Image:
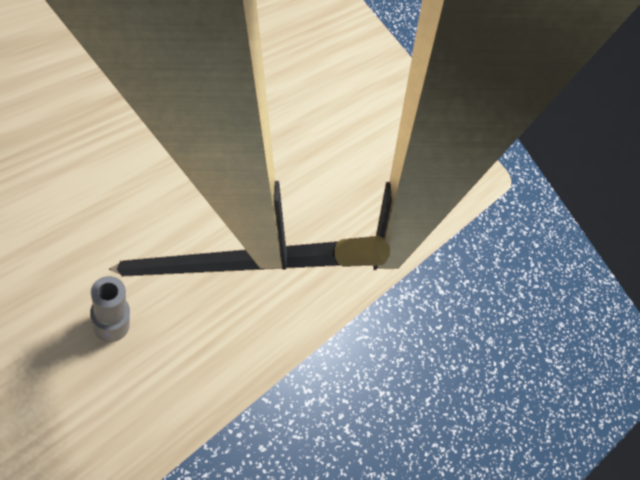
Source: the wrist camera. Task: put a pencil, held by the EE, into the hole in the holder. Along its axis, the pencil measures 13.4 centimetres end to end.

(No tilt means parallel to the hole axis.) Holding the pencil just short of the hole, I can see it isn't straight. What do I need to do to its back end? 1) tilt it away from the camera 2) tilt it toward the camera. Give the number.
1
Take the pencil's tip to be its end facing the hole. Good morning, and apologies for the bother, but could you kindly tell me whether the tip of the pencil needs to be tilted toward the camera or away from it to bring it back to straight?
Toward
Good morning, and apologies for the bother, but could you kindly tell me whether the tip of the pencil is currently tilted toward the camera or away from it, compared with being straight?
Away
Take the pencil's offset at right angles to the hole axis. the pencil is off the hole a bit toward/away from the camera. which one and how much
away, 6.0 mm
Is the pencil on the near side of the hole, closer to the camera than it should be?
No
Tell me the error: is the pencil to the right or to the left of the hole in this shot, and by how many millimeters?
To the right, 1.1 millimeters
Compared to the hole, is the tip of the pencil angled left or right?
Left.
